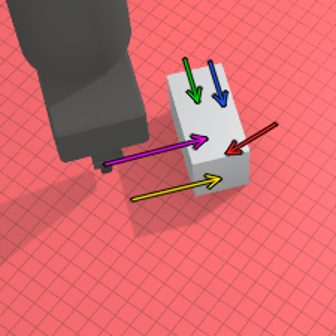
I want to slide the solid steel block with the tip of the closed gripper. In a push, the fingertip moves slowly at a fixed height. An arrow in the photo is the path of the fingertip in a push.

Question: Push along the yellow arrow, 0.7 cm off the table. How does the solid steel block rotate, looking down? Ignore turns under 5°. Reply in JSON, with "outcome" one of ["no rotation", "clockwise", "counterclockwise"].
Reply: {"outcome": "counterclockwise"}

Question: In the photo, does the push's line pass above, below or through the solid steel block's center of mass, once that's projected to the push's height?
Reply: Below it

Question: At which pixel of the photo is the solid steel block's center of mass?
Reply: [208, 129]

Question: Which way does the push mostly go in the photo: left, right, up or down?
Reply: right
